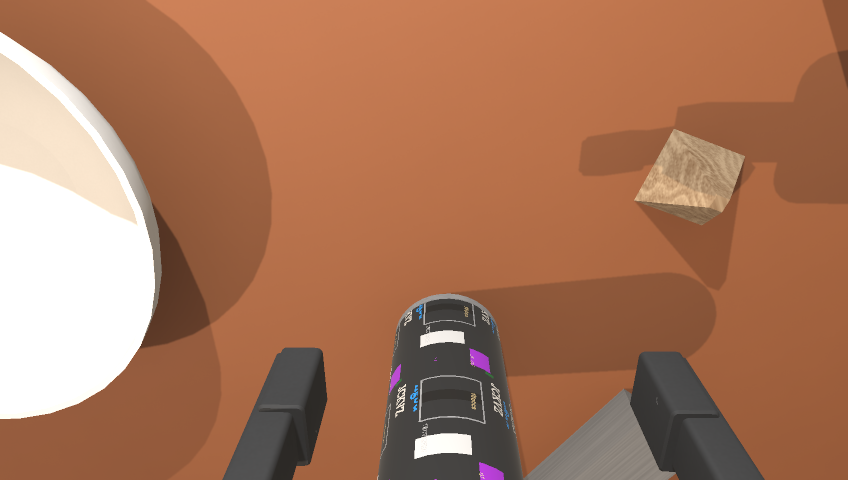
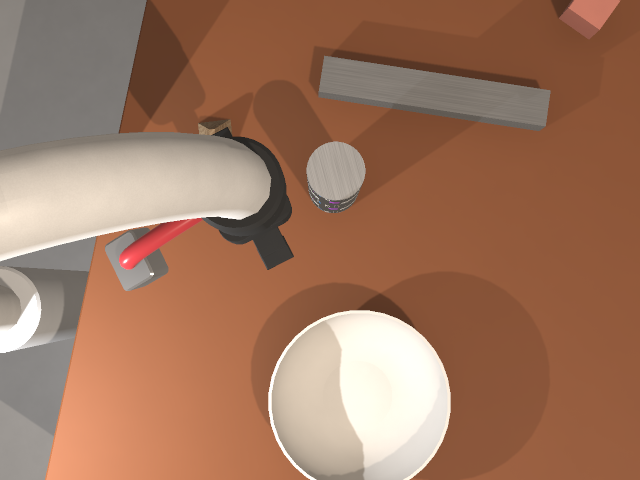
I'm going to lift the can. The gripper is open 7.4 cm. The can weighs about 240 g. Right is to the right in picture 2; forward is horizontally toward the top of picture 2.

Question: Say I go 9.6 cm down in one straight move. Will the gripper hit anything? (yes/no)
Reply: no
